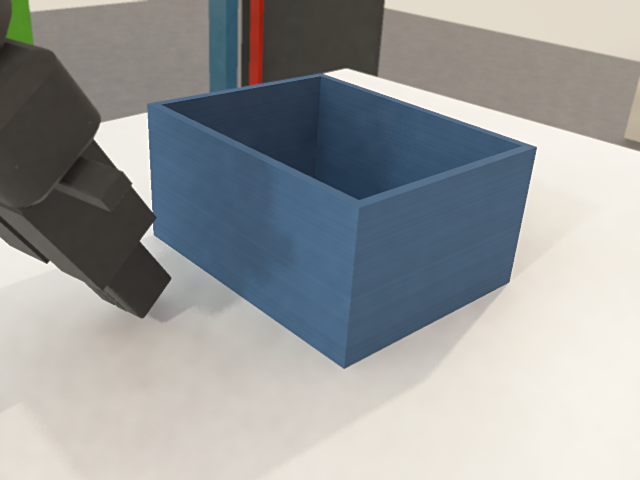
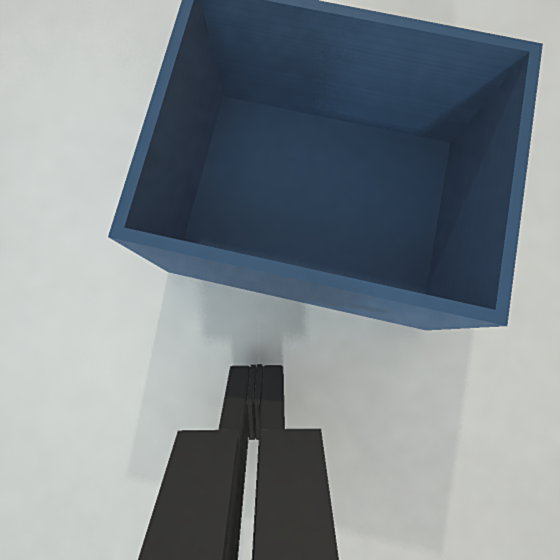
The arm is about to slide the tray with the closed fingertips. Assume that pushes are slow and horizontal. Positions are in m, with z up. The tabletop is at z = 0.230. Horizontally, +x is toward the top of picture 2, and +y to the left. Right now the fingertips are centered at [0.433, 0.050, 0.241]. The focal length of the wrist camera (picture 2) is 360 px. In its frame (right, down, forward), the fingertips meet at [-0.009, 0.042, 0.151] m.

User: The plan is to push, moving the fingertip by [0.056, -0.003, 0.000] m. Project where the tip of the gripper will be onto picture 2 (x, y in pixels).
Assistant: [265, 249]

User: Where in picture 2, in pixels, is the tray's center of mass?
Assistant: [322, 184]

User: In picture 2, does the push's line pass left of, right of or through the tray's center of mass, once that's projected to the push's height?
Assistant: Left of it

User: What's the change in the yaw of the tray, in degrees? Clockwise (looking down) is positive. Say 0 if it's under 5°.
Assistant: 8
